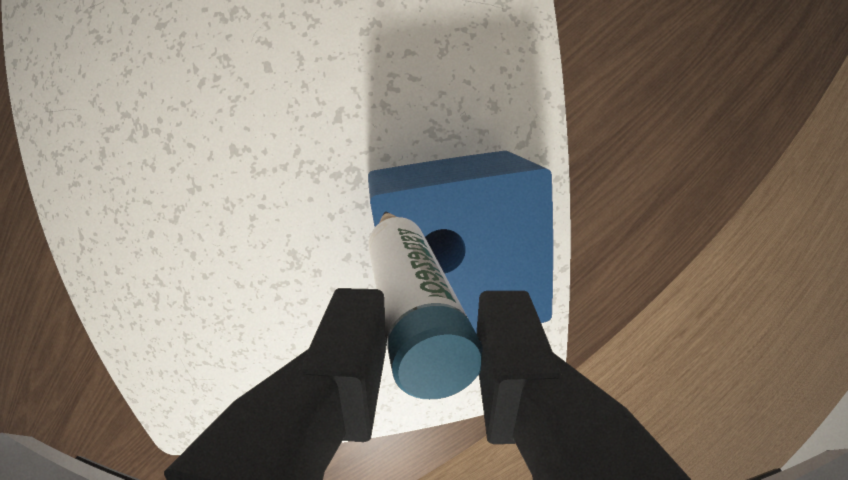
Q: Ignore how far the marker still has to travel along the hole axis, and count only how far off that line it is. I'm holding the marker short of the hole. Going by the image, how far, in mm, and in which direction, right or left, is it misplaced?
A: 15.1 mm, left
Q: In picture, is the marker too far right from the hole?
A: No
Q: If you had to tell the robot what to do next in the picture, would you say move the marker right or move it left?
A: I'd say move it right.
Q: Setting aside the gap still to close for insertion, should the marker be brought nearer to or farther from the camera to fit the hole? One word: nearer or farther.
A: farther
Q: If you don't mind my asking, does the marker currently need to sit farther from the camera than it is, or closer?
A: farther
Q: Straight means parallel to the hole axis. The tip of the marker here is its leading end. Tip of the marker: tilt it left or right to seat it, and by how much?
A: Right by 2°
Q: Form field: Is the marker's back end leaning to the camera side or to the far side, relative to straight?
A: The back end leans 2° to the far side.
